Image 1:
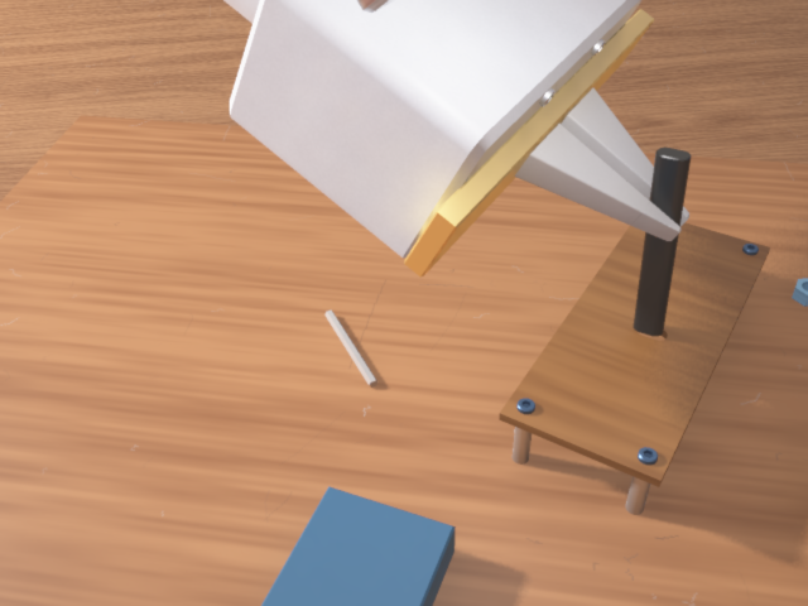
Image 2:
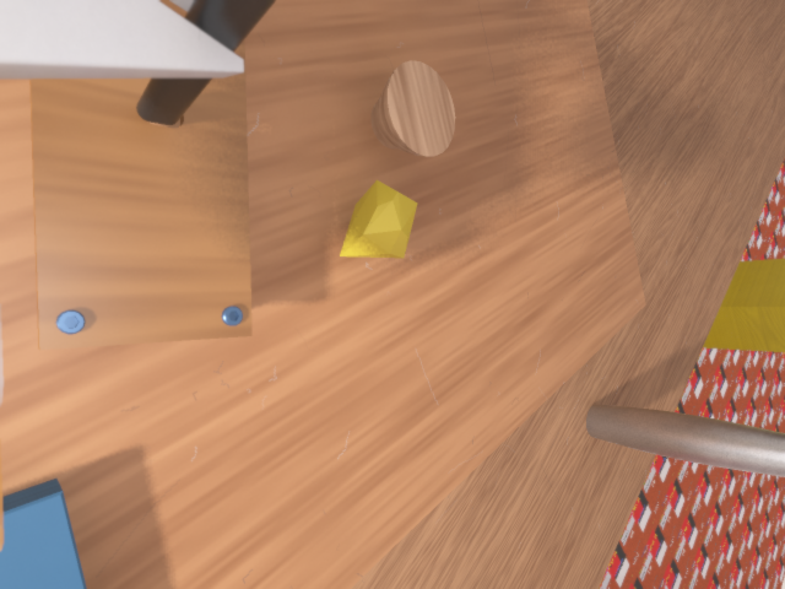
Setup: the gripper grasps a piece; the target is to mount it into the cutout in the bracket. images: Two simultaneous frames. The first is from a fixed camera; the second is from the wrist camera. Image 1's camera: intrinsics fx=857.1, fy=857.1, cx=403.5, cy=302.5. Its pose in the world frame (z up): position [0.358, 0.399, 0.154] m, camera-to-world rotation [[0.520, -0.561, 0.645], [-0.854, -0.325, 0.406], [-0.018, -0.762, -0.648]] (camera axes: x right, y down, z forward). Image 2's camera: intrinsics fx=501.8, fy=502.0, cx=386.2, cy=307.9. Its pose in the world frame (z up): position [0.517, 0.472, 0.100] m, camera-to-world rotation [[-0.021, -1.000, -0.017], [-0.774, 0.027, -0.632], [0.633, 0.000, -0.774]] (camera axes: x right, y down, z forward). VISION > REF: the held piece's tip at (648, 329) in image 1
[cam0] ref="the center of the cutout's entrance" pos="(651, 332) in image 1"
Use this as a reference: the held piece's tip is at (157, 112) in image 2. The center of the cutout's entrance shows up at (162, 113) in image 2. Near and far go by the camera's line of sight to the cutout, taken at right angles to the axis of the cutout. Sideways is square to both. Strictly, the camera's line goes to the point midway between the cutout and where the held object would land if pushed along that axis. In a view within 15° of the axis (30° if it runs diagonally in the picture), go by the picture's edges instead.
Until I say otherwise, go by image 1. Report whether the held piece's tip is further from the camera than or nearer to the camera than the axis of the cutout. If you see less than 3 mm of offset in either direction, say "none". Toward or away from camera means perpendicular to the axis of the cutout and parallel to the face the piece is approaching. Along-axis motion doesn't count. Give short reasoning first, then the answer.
Image 1: leading end at (648, 329), cutout at (651, 332)
Image 2: leading end at (157, 112), cutout at (162, 113)
Let g be the gap along the axis, d the offset away from image 1's camera, and s the offset to the right in image 1
s ≈ -1.2 mm
In image 1 it looks 0.4 mm out along the axis: 0.76 g + 0.65 d = 0.4
In image 2 it looks -0.9 mm across the axis (right is positive): -0.75 d + 0.66 s = -0.9
Solving: g = 0.4 mm, d = 0.1 mm
So: none
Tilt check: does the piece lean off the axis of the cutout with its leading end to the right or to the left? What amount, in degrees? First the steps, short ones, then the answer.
Leading end at (648, 329)
50 mm back along its center line: (668, 188)
If it were straight, that would be at (679, 191)
The difference has a component of 11.0 px to the left
At about 3.86 px/mm, that's 11.0 / 3.86 = 2.8 mm
Its top leans asin(2.8 / 50) = 3° that way, so its leading end points to the right
So: 3 degrees right
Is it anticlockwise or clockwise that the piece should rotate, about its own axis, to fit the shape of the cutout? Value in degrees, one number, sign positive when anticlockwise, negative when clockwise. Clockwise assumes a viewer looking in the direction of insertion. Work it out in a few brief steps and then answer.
Across its leading end, its midline runs from (633, 325) to (662, 334)
Matched to the cutout, that would run from (633, 325) to (662, 334)
So it's rolled about 0°
So: 0
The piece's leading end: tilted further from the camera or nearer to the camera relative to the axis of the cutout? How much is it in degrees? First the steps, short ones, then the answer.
If it were straight, the piece would be seen about 49° from end-on
It's seen about 50° from end-on
Its top leans 50 - 49 = 1° further from the camera, so its leading end points nearer to the camera
So: 1 degree nearer
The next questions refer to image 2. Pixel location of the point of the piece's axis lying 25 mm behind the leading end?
(186, 70)
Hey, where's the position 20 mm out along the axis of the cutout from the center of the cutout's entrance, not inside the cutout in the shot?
(191, 84)
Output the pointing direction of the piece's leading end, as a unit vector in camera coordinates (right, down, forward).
[-0.59, 0.00, 0.81]
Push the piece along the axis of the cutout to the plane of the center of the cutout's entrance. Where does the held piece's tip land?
(157, 112)
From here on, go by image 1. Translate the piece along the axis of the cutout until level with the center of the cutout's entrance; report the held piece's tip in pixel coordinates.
(647, 330)
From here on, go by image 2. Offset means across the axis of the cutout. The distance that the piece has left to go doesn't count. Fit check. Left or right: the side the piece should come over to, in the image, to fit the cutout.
Right
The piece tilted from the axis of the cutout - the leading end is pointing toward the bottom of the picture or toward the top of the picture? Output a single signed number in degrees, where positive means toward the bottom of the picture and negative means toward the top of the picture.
0
